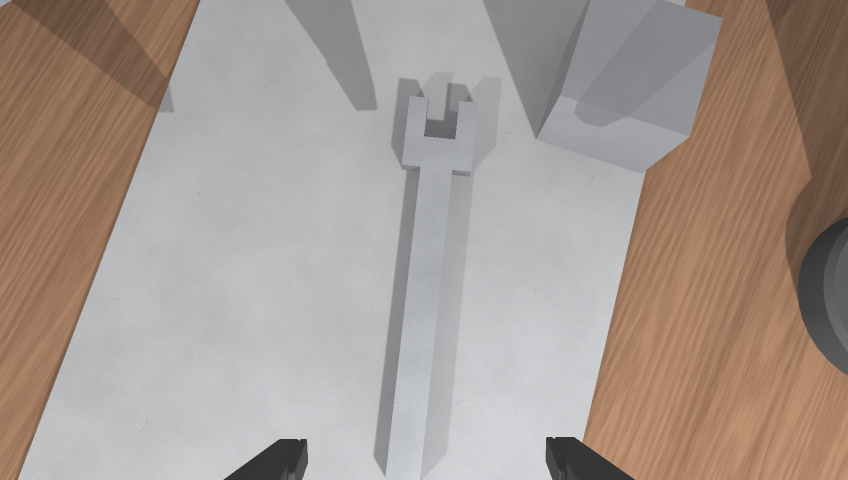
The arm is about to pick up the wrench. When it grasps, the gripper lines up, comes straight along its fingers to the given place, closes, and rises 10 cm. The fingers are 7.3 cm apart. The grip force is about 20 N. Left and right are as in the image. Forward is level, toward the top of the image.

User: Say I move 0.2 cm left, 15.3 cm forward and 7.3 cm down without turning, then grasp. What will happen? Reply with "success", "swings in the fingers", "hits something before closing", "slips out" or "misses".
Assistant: misses

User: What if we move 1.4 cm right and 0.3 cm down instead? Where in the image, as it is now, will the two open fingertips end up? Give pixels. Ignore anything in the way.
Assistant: (354, 448) and (588, 446)

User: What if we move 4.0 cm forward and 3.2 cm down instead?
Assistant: (328, 321) and (524, 319)

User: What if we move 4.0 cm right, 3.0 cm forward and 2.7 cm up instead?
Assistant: (441, 353) and (711, 351)

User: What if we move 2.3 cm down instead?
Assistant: (320, 438) and (532, 436)

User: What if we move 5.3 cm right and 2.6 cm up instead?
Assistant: (488, 468) and (765, 466)

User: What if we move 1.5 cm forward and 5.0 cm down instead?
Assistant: (334, 386) and (518, 384)
